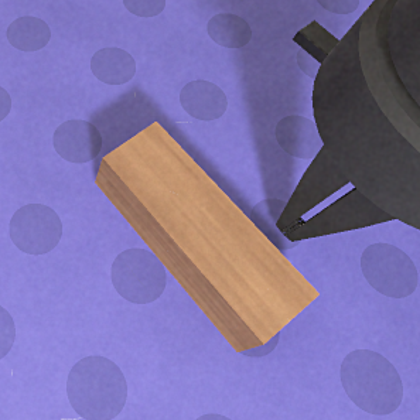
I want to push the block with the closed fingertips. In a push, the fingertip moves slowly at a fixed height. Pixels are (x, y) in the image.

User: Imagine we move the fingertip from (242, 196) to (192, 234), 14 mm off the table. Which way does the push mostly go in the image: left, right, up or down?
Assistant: left

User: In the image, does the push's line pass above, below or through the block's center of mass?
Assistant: Through it

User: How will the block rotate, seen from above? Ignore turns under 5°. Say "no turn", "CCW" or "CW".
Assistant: no turn
